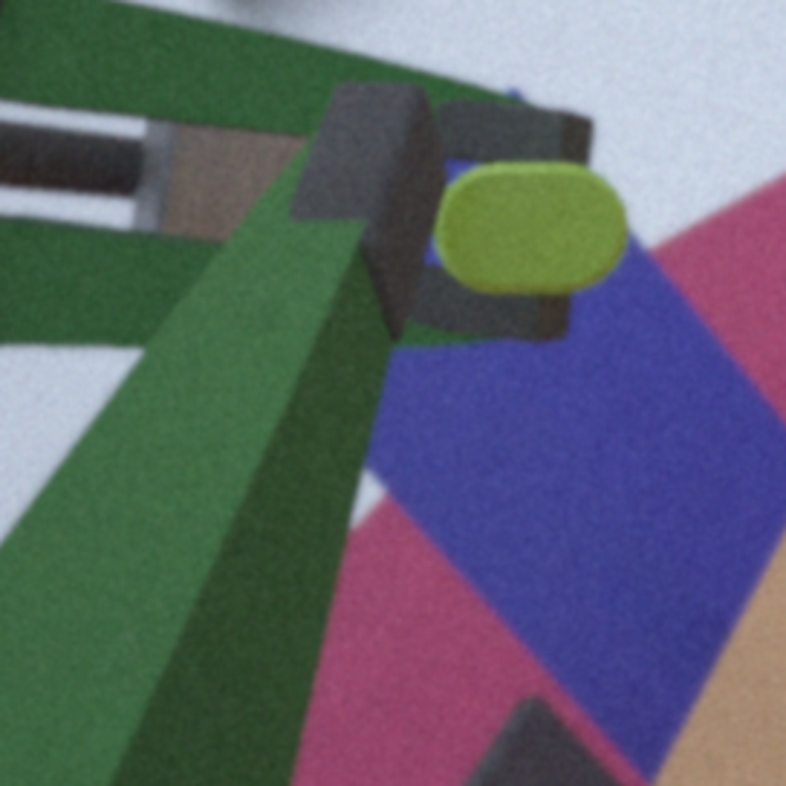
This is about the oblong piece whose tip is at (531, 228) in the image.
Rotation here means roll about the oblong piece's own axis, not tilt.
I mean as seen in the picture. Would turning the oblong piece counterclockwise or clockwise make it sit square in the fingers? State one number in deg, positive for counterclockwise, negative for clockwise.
-6.7
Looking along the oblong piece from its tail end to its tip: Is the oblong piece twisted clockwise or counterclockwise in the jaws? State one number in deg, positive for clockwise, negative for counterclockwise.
6.7
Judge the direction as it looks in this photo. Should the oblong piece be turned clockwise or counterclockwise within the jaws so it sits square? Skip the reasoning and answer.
Clockwise
